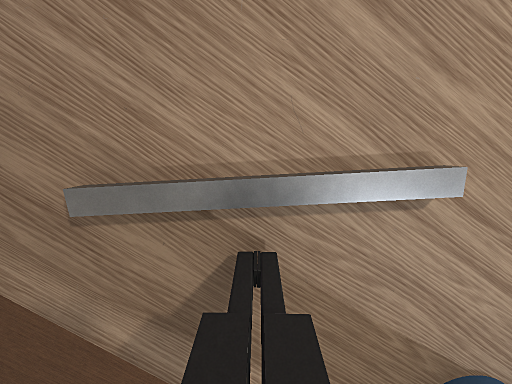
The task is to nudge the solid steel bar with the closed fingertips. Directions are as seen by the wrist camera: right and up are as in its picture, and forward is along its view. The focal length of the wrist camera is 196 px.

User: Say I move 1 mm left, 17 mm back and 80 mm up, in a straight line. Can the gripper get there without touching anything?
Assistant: No

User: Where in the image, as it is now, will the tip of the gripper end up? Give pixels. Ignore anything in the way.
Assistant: (255, 149)

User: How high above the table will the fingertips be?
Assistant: 8 mm

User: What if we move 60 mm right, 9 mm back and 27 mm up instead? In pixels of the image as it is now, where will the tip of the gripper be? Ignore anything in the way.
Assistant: (340, 225)
